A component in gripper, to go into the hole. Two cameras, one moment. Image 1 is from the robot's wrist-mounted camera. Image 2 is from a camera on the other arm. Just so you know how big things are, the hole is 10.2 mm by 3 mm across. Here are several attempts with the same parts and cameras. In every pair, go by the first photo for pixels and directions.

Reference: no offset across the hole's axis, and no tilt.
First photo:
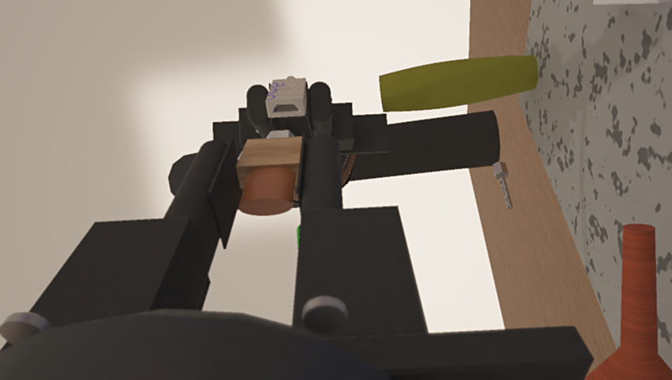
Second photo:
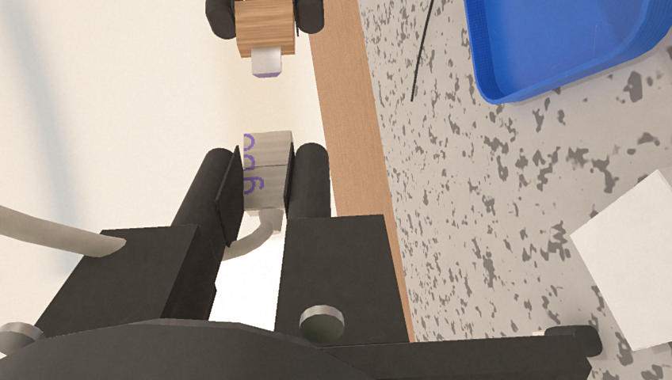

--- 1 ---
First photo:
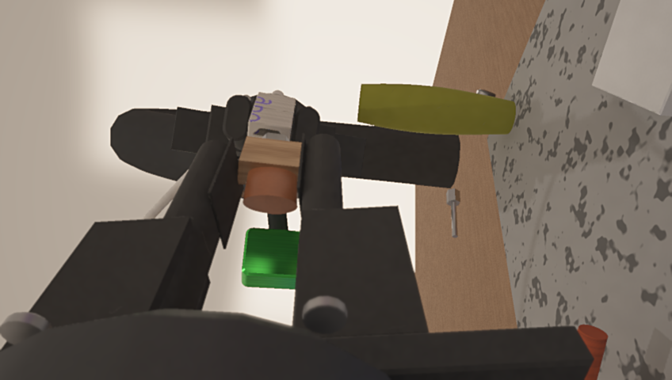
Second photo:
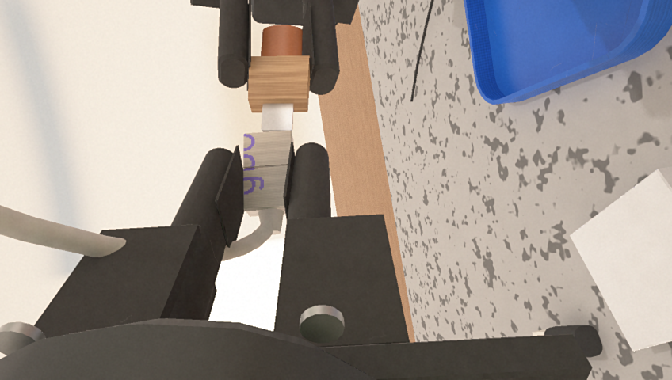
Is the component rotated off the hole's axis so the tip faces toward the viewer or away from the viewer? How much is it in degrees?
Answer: Away, 7 deg
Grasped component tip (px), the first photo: [276, 136]
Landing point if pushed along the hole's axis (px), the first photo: [276, 135]

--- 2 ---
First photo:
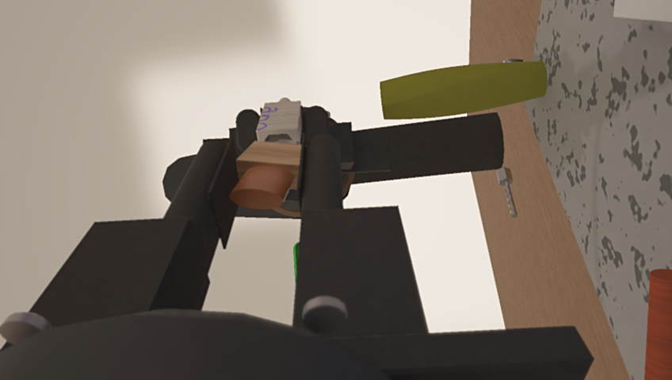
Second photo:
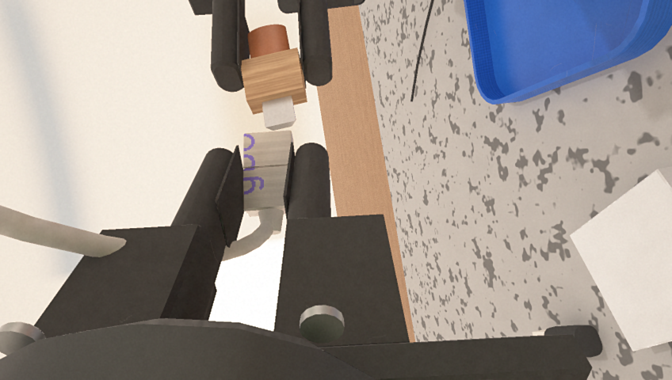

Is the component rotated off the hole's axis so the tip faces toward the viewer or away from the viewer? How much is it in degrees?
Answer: Away, 8 deg
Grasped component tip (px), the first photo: [289, 143]
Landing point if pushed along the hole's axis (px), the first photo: [289, 139]
